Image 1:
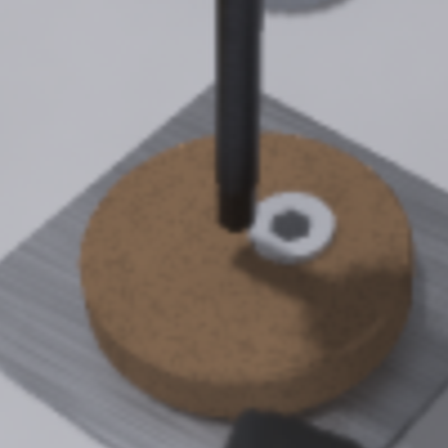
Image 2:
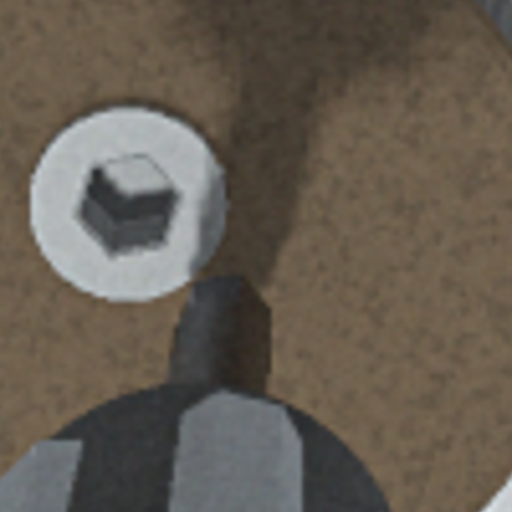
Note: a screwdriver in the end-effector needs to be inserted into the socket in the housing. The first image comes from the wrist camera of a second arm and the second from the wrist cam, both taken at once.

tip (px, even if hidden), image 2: (224, 315)
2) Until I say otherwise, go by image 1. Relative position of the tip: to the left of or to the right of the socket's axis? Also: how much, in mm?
9.3 mm left
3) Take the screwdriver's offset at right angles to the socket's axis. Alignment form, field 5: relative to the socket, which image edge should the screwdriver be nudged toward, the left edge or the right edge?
Right edge
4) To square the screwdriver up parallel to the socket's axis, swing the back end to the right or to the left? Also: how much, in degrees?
4° left
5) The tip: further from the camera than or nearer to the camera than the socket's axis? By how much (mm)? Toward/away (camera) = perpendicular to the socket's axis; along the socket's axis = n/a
3.9 mm nearer
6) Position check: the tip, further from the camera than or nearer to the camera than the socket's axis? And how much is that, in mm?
3.9 mm nearer
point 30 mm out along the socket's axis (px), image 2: (117, 318)
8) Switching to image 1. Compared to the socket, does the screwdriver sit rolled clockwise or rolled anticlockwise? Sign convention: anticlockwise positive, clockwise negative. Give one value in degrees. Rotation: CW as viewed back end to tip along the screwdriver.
-2
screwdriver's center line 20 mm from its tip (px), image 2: (217, 379)
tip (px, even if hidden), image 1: (236, 220)
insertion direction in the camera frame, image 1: [0.06, 0.67, 0.74]
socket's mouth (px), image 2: (128, 205)
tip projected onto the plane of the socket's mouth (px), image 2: (224, 292)
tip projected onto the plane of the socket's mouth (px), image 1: (239, 244)
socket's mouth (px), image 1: (290, 224)
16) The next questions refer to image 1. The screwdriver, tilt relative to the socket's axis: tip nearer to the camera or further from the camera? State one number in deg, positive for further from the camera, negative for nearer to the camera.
0
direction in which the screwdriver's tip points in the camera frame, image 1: [-0.01, 0.67, 0.74]
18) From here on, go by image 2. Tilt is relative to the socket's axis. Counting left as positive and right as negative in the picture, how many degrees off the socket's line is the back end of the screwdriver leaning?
2°
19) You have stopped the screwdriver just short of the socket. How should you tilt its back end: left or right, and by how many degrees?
Right, 2°
